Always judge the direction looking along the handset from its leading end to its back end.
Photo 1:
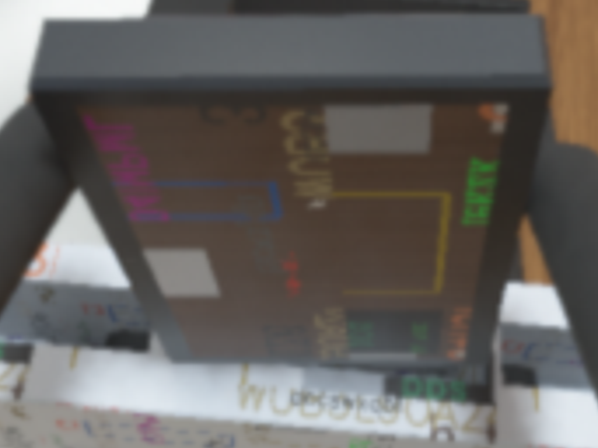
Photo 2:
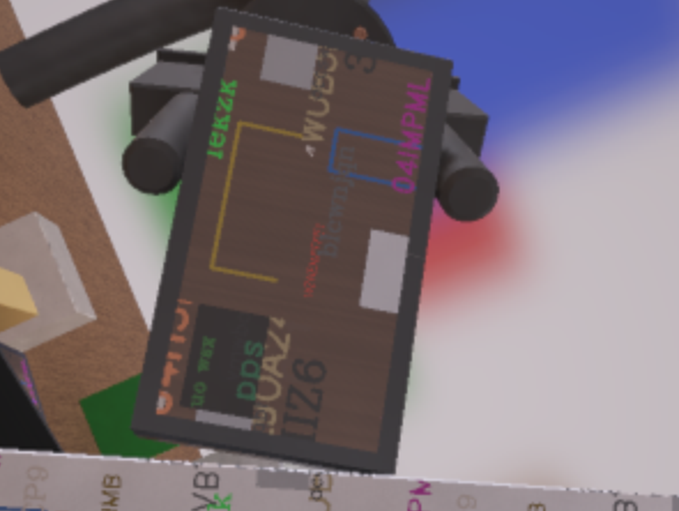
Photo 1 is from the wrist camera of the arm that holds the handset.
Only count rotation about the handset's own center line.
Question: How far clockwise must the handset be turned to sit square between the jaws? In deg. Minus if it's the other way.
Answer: -3
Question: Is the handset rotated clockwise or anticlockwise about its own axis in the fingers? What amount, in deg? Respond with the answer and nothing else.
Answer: 3 degrees clockwise
